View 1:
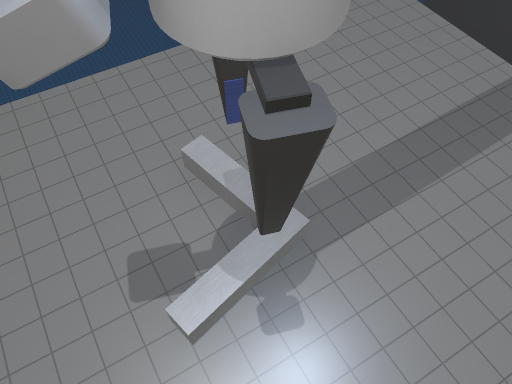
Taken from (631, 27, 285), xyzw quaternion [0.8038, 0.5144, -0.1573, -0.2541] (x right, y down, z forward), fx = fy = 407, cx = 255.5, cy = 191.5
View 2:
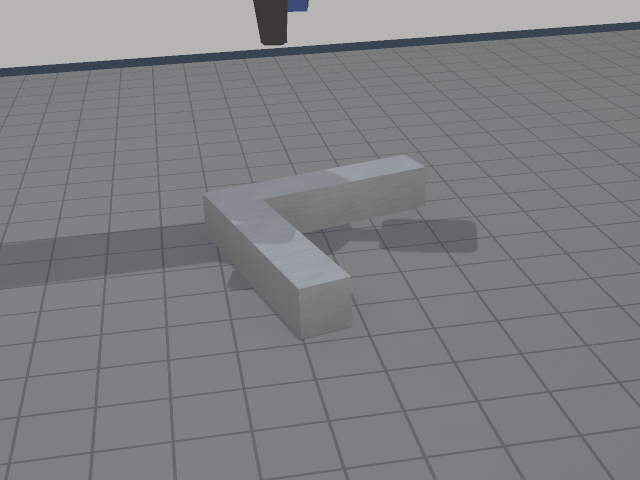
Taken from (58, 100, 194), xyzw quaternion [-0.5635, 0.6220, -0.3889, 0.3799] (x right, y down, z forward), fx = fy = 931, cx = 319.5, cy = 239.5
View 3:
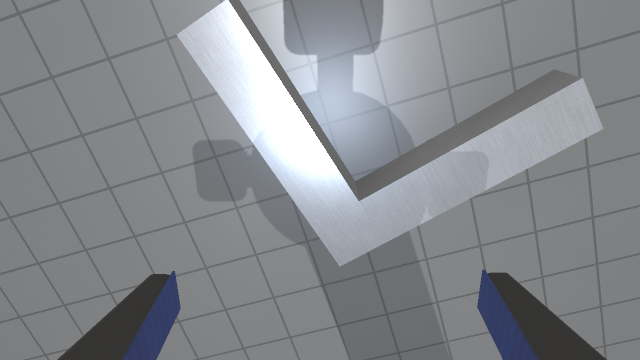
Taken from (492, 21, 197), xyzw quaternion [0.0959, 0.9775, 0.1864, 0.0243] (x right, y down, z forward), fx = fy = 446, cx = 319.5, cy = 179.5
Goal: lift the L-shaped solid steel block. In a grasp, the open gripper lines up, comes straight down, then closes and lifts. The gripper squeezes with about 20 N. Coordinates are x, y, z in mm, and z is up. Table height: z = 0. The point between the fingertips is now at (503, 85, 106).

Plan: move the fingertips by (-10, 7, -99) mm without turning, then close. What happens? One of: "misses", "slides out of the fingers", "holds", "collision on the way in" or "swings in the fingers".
collision on the way in

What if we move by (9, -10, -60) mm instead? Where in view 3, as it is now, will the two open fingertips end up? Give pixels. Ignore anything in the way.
(195, 172) and (397, 170)

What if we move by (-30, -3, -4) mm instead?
(295, 248) and (597, 246)
